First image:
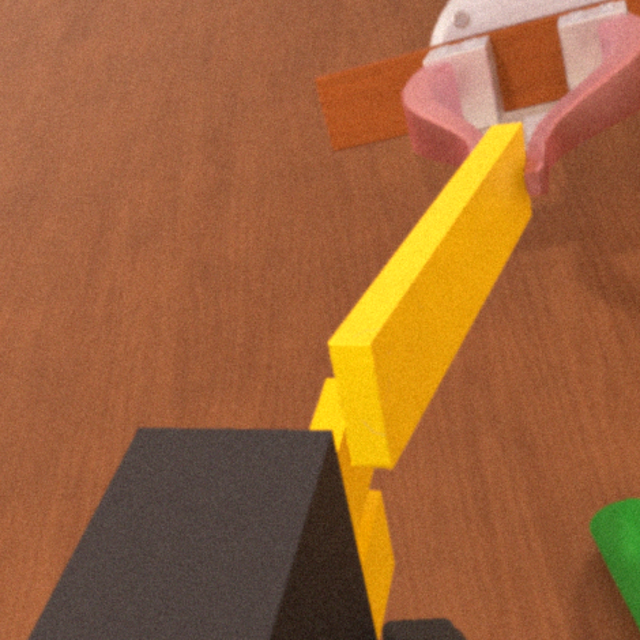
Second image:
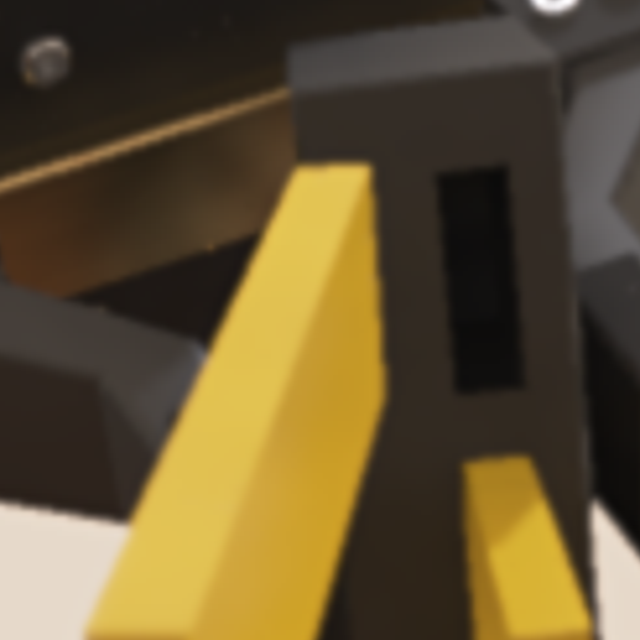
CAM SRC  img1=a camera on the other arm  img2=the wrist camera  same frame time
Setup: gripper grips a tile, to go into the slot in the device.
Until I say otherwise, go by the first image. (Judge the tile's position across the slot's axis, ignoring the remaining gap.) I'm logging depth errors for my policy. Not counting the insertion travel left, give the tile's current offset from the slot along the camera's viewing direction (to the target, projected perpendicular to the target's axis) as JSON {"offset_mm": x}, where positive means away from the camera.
{"offset_mm": -9}
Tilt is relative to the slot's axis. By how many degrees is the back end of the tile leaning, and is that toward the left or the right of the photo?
10°, toward the right.
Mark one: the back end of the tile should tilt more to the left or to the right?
left
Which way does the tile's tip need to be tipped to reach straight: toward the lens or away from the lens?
Away from the lens, by 3°.
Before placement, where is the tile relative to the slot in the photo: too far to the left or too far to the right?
It's too far to the right.
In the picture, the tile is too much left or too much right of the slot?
Too much right
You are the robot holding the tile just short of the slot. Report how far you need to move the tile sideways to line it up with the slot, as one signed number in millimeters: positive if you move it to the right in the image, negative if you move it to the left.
-9 mm
